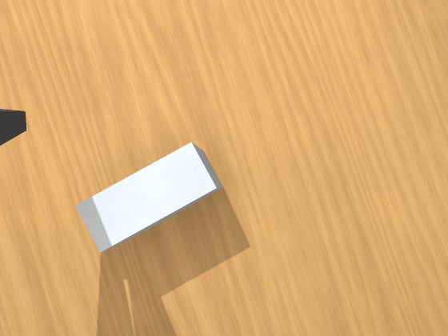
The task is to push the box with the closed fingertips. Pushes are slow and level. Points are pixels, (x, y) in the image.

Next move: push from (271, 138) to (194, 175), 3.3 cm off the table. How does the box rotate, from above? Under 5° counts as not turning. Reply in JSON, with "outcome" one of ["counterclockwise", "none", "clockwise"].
{"outcome": "none"}
